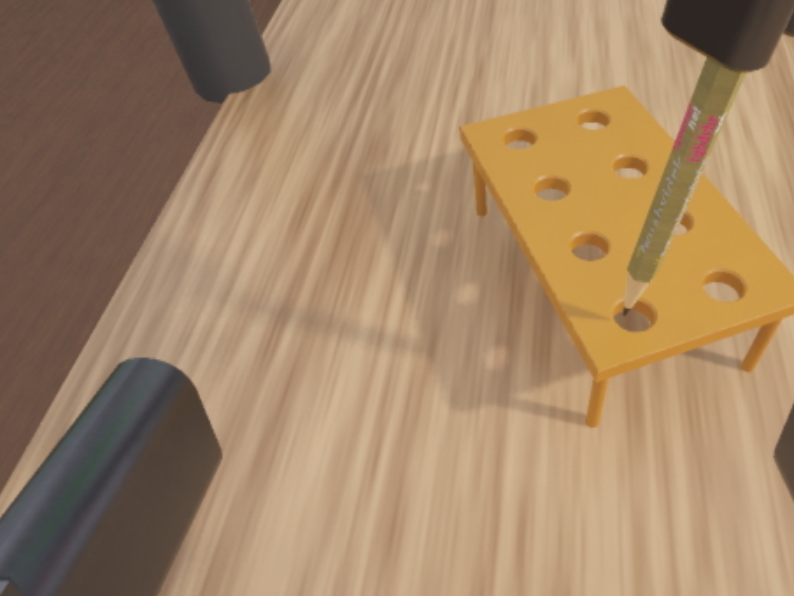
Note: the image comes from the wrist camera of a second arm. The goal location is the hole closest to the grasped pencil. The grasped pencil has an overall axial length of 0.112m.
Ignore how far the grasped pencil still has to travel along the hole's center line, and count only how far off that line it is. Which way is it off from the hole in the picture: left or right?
Left
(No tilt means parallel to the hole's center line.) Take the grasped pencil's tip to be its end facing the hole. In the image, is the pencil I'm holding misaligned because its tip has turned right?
No
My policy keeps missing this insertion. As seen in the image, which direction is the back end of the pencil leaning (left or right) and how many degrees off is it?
Right, 6 degrees
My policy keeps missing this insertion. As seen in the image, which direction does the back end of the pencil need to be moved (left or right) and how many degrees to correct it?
Left, 6 degrees
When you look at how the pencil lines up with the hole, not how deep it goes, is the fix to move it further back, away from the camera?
Yes
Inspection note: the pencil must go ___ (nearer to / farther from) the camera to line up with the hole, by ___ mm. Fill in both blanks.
Farther from, 4.3 mm
